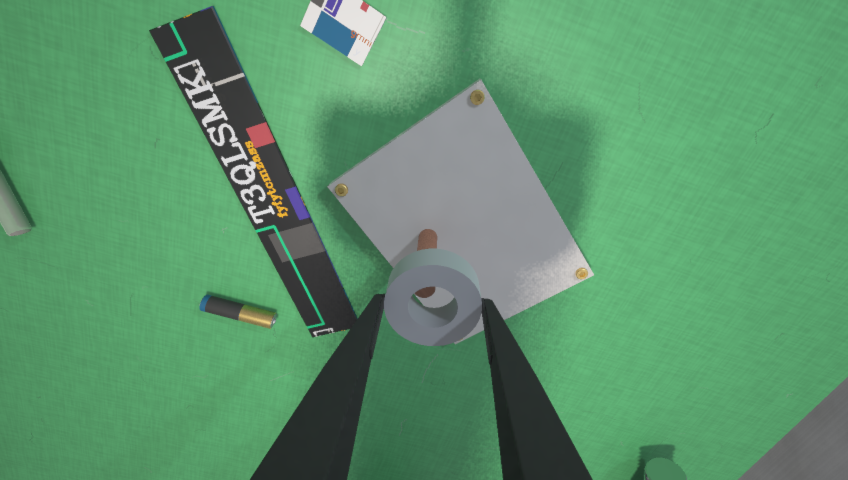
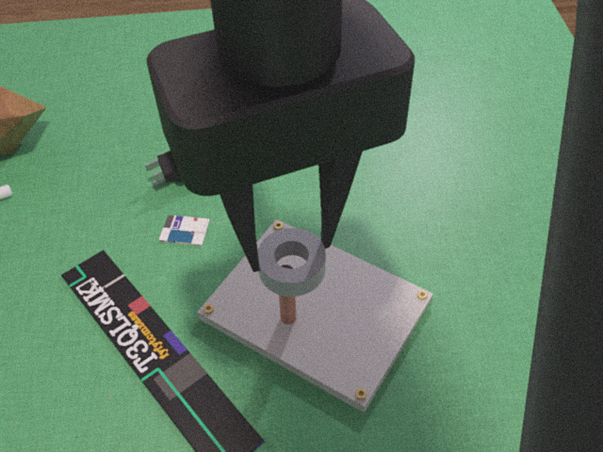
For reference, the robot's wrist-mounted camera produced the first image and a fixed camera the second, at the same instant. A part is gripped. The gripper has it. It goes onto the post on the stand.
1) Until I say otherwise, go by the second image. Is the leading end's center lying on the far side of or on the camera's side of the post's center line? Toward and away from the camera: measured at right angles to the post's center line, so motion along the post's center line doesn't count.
Far side
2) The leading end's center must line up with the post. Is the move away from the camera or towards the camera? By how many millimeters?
1 mm towards
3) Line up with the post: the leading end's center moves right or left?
Left
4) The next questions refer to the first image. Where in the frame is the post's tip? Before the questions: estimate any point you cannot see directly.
(423, 288)
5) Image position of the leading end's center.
(433, 288)
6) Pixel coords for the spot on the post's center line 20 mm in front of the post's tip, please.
(421, 316)
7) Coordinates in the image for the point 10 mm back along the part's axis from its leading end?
(433, 301)
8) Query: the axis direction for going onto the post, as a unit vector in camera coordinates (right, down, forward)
[0.03, -0.44, 0.90]
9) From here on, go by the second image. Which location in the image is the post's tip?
(285, 271)
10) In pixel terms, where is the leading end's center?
(292, 268)
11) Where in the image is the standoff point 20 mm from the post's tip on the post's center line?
(284, 250)
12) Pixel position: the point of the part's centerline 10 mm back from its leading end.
(291, 258)
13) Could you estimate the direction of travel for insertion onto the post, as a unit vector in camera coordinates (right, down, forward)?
[0.02, 0.64, 0.77]
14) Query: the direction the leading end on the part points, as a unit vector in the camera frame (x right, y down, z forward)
[0.02, 0.64, 0.77]
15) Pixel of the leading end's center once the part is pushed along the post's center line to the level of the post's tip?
(292, 269)
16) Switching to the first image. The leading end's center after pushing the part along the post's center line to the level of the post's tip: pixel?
(433, 288)
